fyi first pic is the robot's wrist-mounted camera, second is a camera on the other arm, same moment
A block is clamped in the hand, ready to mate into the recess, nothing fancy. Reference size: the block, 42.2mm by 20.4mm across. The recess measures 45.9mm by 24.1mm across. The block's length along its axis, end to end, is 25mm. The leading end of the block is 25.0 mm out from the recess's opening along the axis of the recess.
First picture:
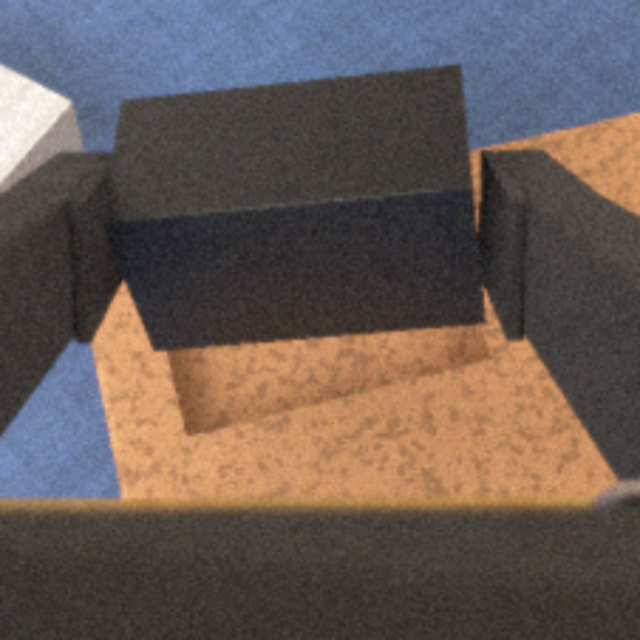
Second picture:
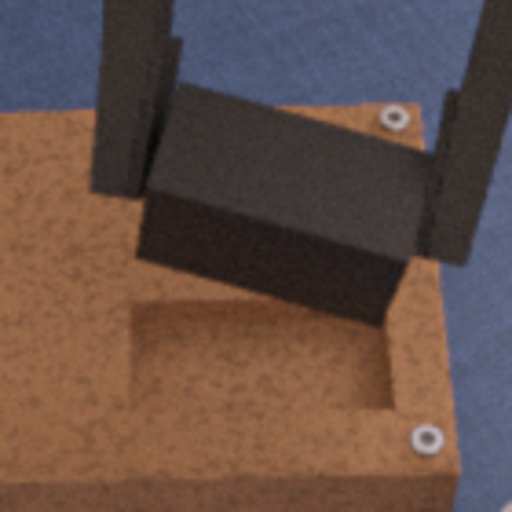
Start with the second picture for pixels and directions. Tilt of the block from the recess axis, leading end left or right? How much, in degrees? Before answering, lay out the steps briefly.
Leading end at [272, 241]
20 mm back along its center line: [289, 185]
If it were straight, that would be at [274, 164]
The difference has a component of 14.8 px right
At about 6.32 px/mm, that's 14.8 / 6.32 = 2.3 mm
Its top leans asin(2.3 / 20) = 7° that way, so its leading end points left
So: left, 7°
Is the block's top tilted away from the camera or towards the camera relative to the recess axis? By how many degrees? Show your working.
If it were straight, the block would be seen about 38° from end-on
It's seen about 28° from end-on
Its top leans 38 - 28 = 10° towards the camera, so its leading end points away from the camera
So: towards, 10°
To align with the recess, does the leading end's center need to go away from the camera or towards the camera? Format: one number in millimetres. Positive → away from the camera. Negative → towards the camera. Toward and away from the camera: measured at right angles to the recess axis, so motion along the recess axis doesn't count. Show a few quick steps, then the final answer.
The second picture: leading end at [272, 241], recess at [260, 354]
The first picture: leading end at [318, 275], recess at [320, 325]
Let g be the gap along the axis, d the offset away from the second picture's camera, and s the offset to the right in the second picture
s ≈ 1.4 mm
In the second picture it looks 18.9 mm out along the axis: 0.57 g + 0.82 d = 18.9
In the first picture it looks 6.5 mm out along the axis: 0.47 g - 0.87 d - 0.18 s = 6.5
Solving: g = 24.9 mm, d = 5.7 mm
So: -5.7
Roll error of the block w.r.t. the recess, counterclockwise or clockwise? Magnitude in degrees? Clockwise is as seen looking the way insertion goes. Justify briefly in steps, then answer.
Across its leading end, its midline runs from [150, 207] to [393, 276]
Matched to the recess, that would run from [145, 237] to [396, 247]
So it's rolled about 15° clockwise
So: clockwise, 15°
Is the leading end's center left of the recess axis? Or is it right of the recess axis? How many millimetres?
right, 1.4 mm
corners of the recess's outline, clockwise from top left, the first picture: [152, 293], [441, 224], [493, 358], [186, 437]
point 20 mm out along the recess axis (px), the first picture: [320, 256]
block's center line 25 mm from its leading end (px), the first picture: [286, 142]
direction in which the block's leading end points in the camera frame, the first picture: [0.15, 0.68, 0.72]
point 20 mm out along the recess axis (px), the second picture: [262, 286]
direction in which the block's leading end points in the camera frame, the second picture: [-0.07, 0.29, 0.96]
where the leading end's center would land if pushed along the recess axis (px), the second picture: [268, 328]
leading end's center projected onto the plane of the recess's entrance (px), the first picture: [318, 360]
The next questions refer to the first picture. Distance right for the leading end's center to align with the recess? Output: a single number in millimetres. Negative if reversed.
0.2
